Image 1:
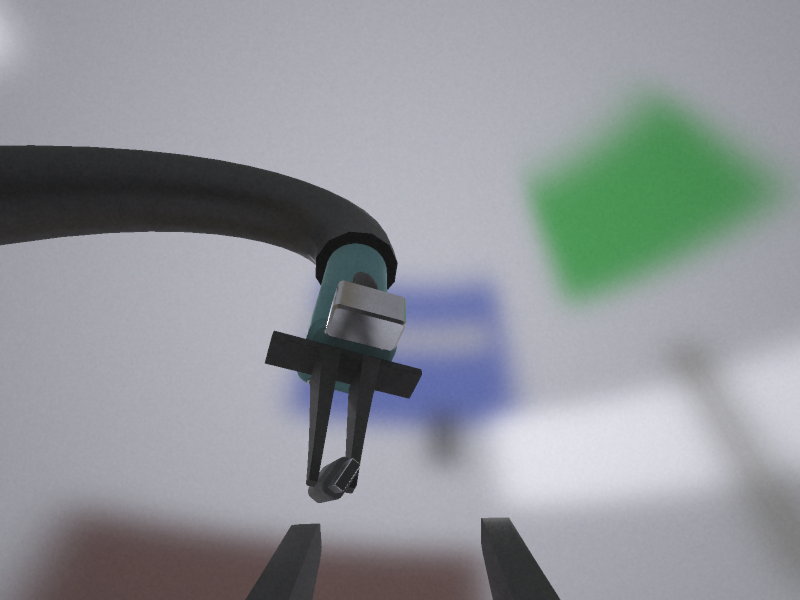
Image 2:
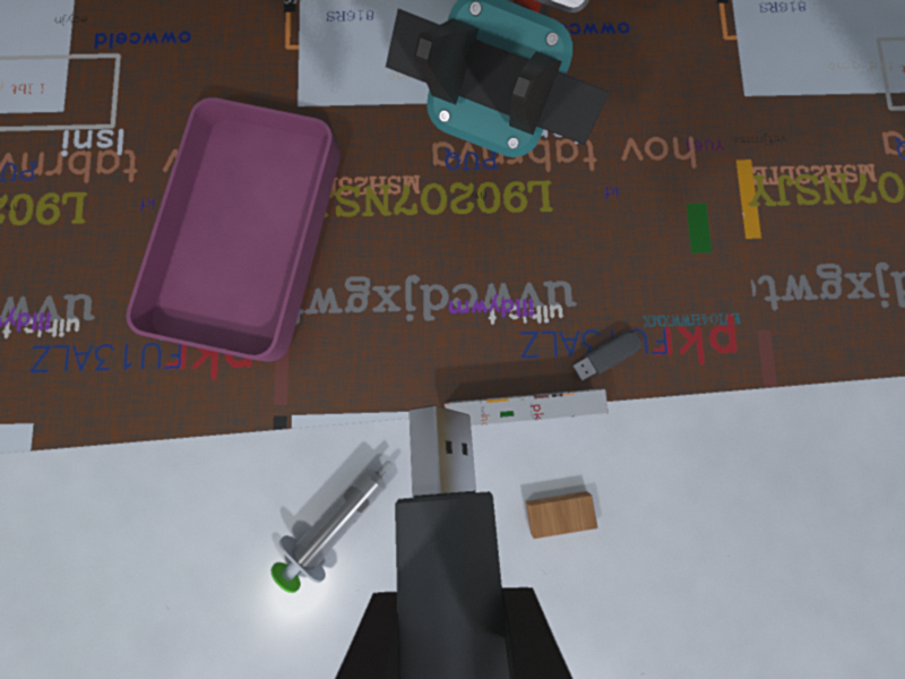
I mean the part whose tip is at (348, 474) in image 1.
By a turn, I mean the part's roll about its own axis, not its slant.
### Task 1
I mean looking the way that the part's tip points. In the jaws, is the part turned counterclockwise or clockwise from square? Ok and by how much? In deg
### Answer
Counterclockwise, 26°
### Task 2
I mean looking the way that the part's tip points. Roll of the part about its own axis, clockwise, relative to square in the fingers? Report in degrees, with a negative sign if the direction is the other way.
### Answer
-26
